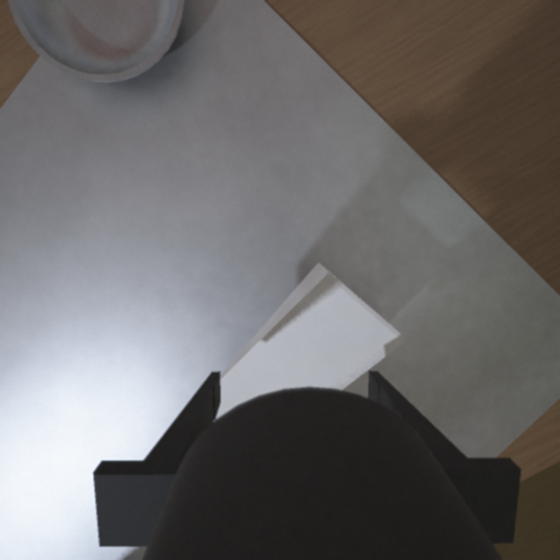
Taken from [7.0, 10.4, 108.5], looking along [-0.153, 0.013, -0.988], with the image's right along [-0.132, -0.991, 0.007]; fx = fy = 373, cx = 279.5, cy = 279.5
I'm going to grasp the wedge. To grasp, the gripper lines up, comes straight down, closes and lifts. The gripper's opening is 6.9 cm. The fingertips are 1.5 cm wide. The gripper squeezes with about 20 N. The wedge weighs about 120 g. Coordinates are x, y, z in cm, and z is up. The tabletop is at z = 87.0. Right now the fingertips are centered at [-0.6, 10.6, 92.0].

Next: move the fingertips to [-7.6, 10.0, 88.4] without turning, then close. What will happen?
The fingers miss it, and close on air.

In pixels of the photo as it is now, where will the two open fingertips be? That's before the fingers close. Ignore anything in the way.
[257, 468] and [374, 467]

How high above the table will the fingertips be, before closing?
1.4 cm

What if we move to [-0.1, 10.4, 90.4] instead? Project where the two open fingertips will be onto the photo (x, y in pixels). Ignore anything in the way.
[227, 361] and [362, 360]

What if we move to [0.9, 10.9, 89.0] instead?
[218, 335] and [346, 335]
